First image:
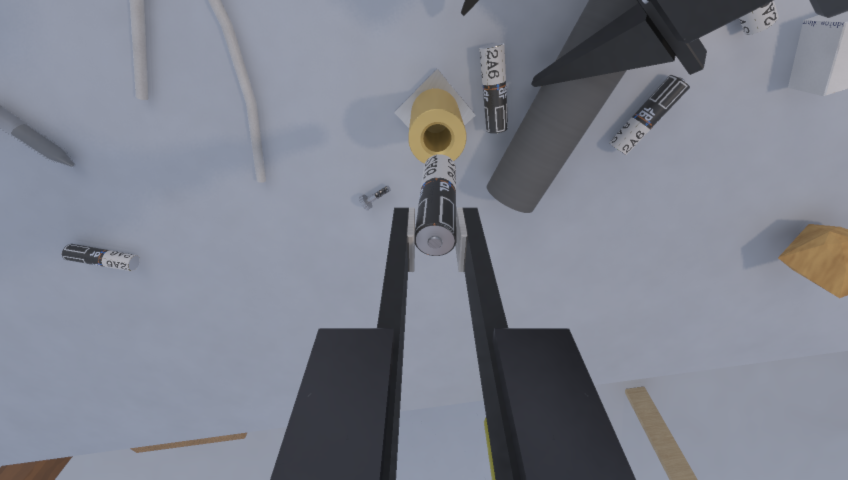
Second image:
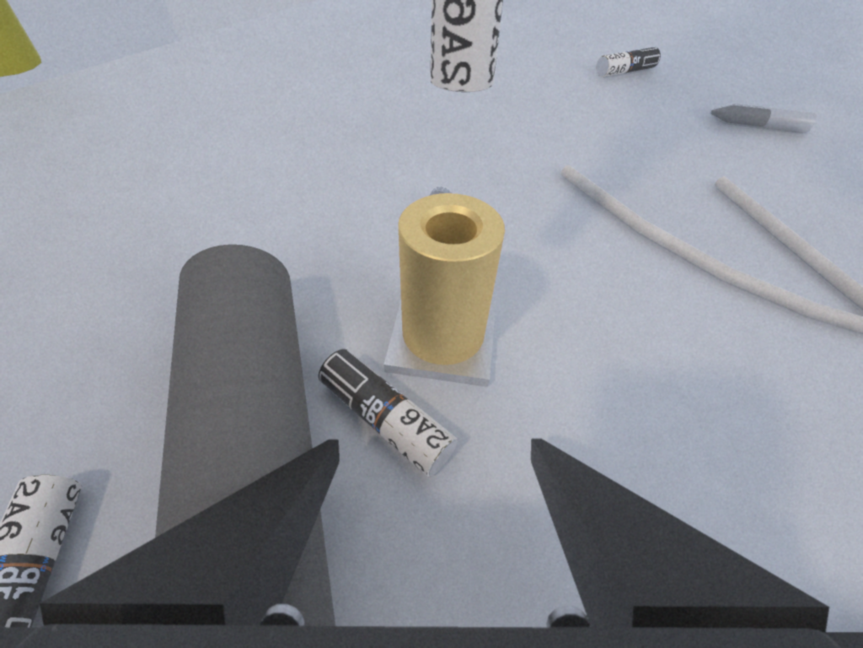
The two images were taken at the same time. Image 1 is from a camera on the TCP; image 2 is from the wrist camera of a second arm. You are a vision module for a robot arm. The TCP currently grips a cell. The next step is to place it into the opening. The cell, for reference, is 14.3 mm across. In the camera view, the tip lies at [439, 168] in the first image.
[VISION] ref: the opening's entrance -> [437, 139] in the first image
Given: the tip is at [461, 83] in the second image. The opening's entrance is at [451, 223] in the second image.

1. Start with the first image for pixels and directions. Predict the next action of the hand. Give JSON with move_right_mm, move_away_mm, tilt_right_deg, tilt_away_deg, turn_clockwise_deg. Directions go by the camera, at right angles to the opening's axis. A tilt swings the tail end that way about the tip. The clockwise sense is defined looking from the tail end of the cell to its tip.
{"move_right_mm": 0.2, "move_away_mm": -0.4, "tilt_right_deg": 4, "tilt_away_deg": -5, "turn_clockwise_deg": 0}

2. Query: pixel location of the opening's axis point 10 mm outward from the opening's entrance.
[438, 145]

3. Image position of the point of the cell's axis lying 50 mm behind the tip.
[435, 241]

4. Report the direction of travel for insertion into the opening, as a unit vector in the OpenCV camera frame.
[0.00, -0.57, 0.82]

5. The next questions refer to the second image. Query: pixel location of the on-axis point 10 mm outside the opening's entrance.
[453, 194]

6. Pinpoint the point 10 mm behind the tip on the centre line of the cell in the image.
[465, 30]

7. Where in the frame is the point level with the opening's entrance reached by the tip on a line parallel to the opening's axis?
[451, 222]

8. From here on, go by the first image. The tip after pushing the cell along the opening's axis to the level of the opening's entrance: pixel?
[437, 140]
